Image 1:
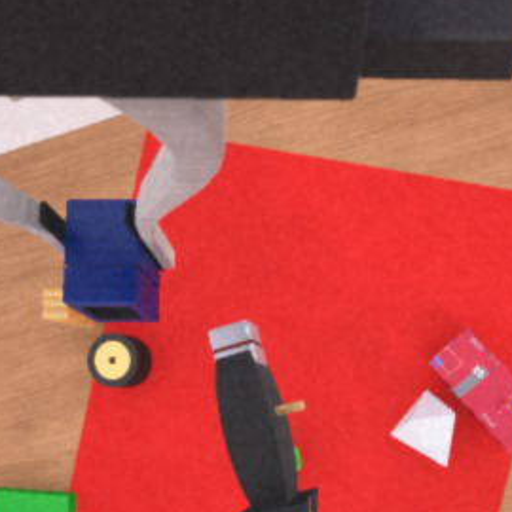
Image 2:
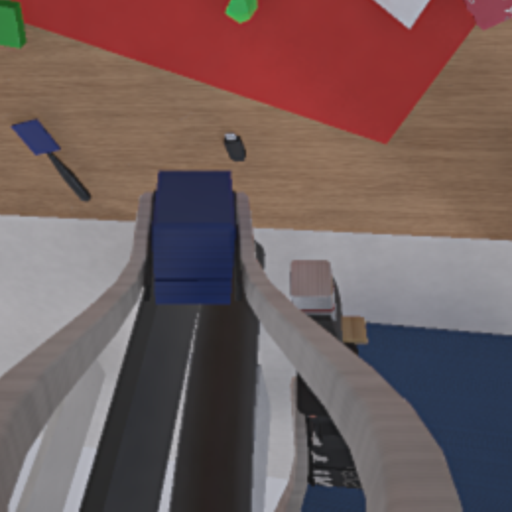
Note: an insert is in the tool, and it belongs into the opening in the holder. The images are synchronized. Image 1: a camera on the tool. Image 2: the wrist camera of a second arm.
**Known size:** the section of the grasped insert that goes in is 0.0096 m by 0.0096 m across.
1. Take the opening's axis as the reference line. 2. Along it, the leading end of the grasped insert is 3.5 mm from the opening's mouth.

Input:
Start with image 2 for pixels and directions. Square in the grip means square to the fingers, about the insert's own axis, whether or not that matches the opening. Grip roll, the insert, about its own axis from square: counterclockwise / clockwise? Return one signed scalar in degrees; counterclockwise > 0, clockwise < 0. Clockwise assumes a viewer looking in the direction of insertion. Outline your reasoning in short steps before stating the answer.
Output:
Across its tip, its midline runs from [290, 277] to [330, 277]
Square in the fingers, that would run from [290, 281] to [329, 274]
So it's rolled about 11° counterclockwise
Answer: 11

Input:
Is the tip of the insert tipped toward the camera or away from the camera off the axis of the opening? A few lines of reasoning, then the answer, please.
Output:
Tip at [310, 277]
50 mm back along its center line: [330, 384]
If it were straight, that would be at [288, 392]
The difference has a component of 13.1 px away from the camera
At about 3.82 px/mm, that's 13.1 / 3.82 = 3.4 mm
Its rear end leans asin(3.4 / 50) = 4° that way, so its tip points toward the camera
Answer: Toward

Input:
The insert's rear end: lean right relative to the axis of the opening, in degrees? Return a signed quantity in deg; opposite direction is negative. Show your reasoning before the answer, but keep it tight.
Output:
Tip at [310, 277]
50 mm back along its center line: [330, 384]
If it were straight, that would be at [288, 392]
The difference has a component of 42.4 px right
At about 3.64 px/mm, that's 42.4 / 3.64 = 11.6 mm
Its rear end leans asin(11.6 / 50) = 13° that way, so its tip points left
Answer: 13

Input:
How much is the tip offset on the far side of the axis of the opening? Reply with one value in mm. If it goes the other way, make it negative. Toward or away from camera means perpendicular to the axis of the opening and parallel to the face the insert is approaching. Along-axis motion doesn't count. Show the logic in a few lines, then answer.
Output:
Image 2: tip at [310, 277], opening at [193, 272]
Image 1: tip at [233, 328], opening at [114, 313]
Let g be the gap along the axis, d the offset away from image 2's camera, and s the offset to the right in image 2
s ≈ 26.6 mm
In image 2 it looks 1.3 mm out along the axis: 0.59 g - 0.79 d + 0.15 s = 1.3
In image 1 it looks 1.0 mm out along the axis: 0.97 g + 0.22 d - 0.14 s = 1.0
Solving: g = 3.5 mm, d = 6.0 mm
Answer: 6.0

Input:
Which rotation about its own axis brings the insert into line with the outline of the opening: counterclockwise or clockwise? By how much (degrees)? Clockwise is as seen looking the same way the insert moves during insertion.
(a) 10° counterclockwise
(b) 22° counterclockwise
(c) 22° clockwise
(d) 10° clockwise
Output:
d

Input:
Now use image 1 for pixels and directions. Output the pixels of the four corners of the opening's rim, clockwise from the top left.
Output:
[80, 307], [128, 307], [144, 319], [100, 319]

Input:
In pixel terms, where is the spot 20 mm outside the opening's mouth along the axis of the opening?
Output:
[111, 399]

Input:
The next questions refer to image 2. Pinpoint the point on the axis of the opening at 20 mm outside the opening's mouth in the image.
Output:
[192, 325]

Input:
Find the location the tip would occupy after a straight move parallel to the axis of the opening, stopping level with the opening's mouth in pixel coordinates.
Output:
[312, 268]

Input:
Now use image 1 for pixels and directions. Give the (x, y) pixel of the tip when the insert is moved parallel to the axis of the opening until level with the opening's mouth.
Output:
[233, 314]
